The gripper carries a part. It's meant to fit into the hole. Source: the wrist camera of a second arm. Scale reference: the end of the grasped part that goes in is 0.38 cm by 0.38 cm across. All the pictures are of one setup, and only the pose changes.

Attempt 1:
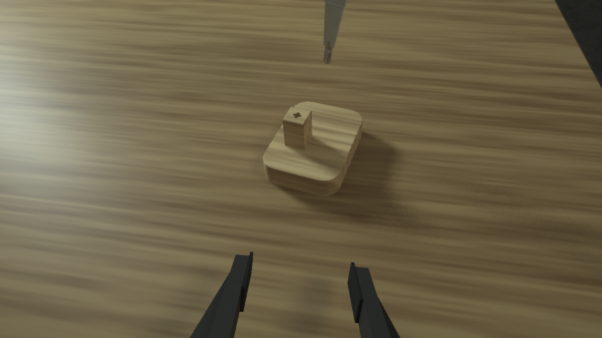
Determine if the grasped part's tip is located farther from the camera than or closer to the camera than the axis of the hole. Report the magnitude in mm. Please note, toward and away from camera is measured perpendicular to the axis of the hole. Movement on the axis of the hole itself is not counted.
Farther, 28.7 mm
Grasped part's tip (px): (326, 62)

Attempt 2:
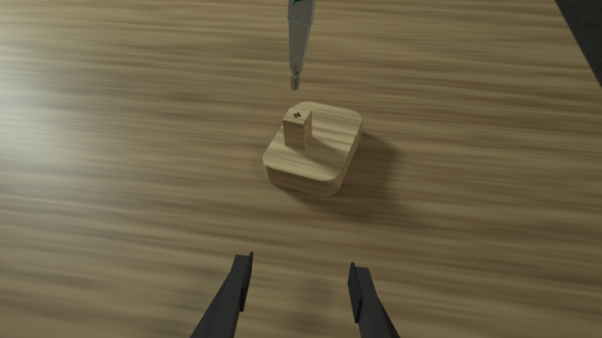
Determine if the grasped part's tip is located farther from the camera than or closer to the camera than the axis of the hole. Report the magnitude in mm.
Closer, 1.1 mm
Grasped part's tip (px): (294, 88)

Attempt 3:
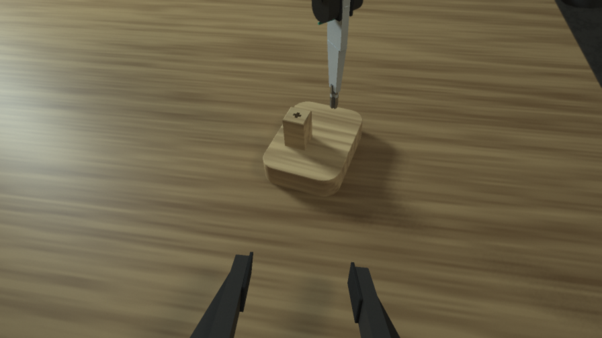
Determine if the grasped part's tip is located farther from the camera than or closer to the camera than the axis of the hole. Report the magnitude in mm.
Closer, 8.4 mm
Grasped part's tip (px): (333, 107)
